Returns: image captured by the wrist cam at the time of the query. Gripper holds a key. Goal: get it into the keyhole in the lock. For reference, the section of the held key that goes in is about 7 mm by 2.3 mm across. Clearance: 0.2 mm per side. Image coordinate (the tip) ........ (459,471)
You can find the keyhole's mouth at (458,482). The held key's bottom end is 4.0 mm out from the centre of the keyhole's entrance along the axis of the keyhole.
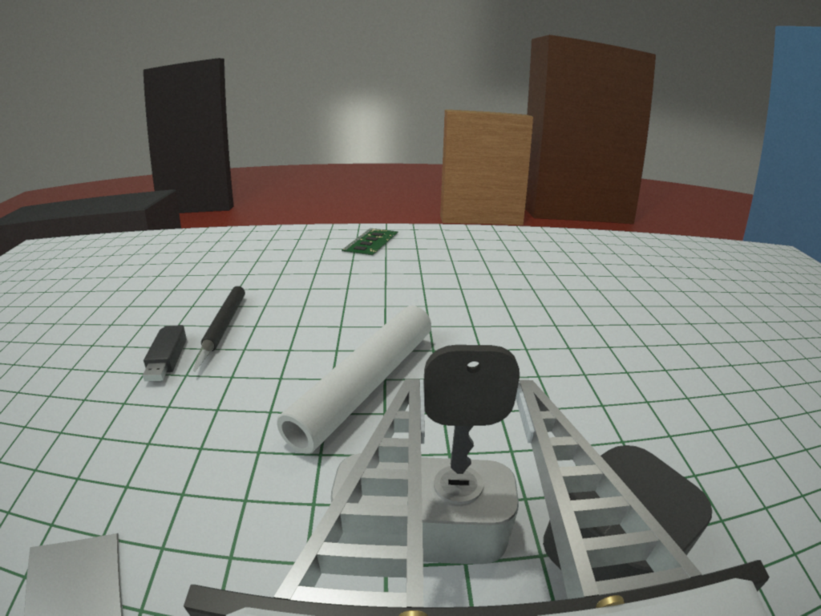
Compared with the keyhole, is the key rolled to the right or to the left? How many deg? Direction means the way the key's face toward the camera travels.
right, 4°
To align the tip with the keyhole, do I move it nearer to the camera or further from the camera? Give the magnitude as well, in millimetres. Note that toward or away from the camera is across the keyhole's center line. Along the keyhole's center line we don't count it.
nearer, 2 mm
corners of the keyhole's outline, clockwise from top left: (448,479), (469,480), (469,485), (448,485)
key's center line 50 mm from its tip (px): (474,349)
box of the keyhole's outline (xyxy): [448, 479, 469, 485]
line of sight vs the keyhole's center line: 42°
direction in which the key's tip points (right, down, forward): [-0.02, 0.89, 0.46]
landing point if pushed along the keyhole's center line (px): (458,479)
